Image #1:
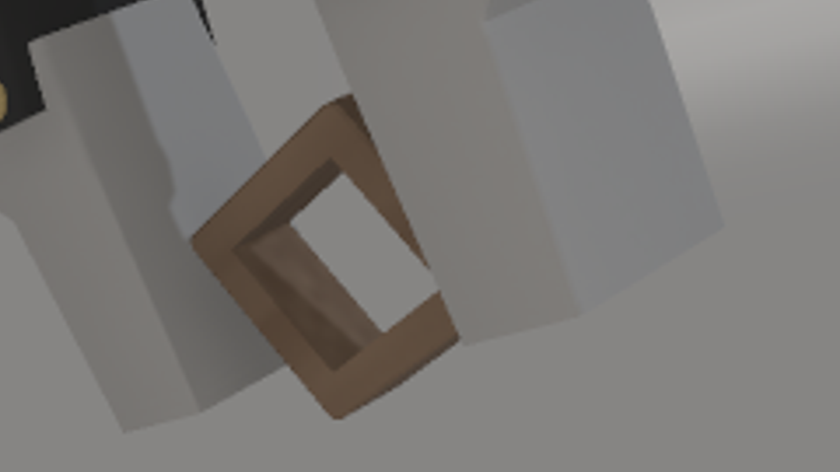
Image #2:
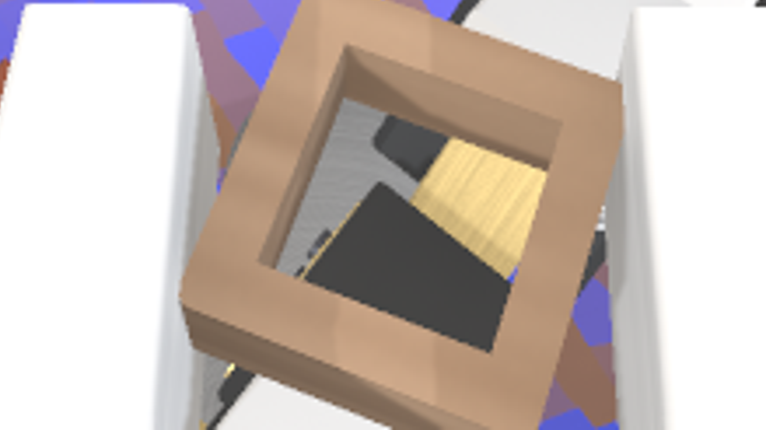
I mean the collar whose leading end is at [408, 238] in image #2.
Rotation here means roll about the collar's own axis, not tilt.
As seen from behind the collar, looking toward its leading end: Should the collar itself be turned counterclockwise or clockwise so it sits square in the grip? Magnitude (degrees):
20° counterclockwise
